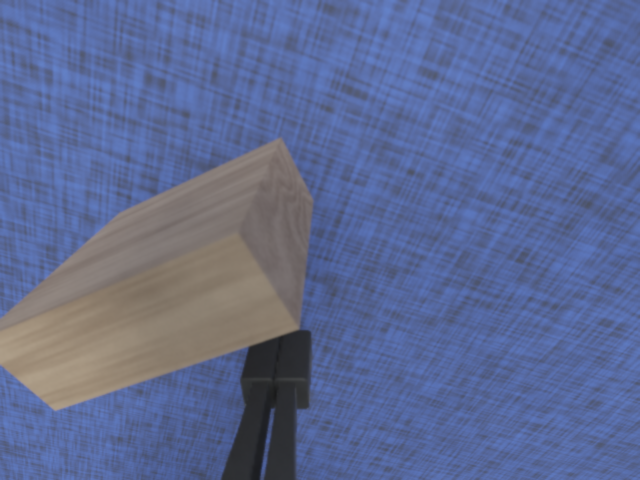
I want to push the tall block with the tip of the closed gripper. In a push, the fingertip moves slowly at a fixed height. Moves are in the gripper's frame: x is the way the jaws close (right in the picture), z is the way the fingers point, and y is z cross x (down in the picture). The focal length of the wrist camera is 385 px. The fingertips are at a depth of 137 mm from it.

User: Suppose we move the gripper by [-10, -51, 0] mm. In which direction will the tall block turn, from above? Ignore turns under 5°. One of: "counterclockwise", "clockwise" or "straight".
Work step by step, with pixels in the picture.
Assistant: The push goes from [283, 343] to [237, 214].
In the picture, it goes mostly up.
The center of mass is at [184, 254]. Projected to the push's height, it's at [201, 227].
The push's line passes right of the center of mass.
Pushing up, right of the center of mass, turns it counterclockwise.
Answer: counterclockwise
